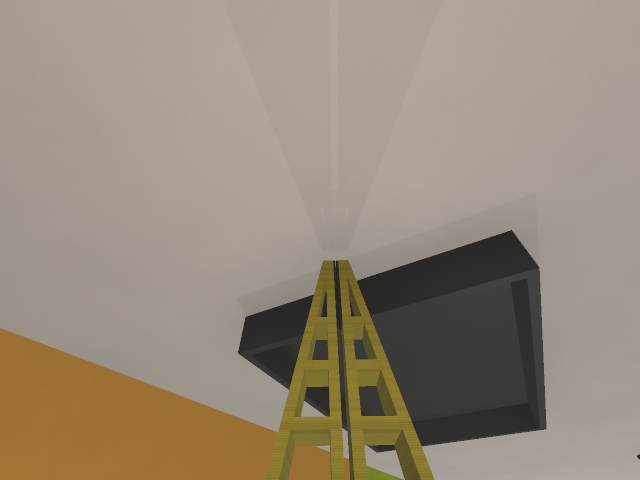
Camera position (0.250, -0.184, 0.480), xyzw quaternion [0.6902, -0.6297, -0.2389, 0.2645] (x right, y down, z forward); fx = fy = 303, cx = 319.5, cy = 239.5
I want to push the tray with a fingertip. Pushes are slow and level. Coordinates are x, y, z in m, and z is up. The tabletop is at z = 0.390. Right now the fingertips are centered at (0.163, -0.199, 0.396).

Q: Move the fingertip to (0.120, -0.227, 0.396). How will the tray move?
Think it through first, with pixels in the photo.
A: The push goes from (335, 265) to (381, 327).
In the photo, it goes mostly down.
The center of mass is at (417, 374).
The push's line passes through the center of mass.
Pushing down, through the center of mass, slides it with almost no turn.
Answer: It slides along with almost no turn.
